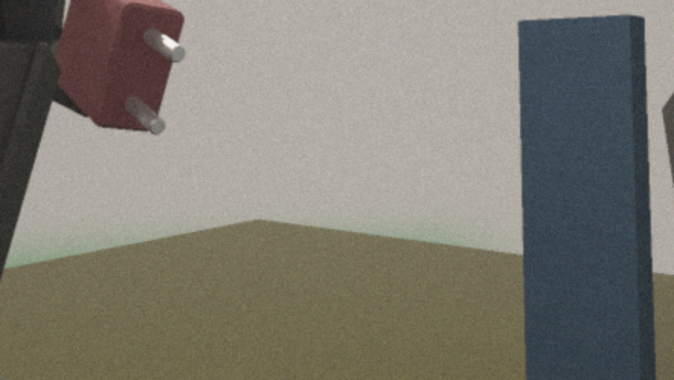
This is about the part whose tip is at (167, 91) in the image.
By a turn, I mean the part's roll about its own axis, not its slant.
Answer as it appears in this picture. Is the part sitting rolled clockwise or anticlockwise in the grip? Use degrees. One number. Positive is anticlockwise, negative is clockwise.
-8
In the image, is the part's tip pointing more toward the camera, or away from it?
toward
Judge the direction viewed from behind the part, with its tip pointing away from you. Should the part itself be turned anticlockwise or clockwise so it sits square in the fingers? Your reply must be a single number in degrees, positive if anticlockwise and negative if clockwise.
-8
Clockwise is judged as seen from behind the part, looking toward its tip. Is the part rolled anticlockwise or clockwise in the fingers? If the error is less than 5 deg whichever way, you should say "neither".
anticlockwise
